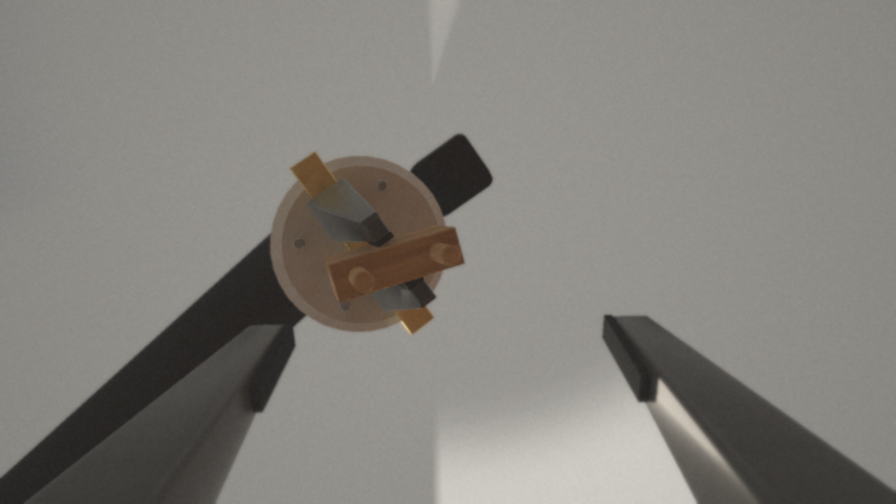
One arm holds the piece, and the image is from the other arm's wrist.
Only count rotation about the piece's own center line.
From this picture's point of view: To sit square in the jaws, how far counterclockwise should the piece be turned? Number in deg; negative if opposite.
20
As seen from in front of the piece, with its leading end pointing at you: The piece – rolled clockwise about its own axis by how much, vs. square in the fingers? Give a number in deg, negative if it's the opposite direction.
20
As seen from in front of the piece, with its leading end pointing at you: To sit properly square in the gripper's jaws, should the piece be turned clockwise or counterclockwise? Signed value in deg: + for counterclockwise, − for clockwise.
20
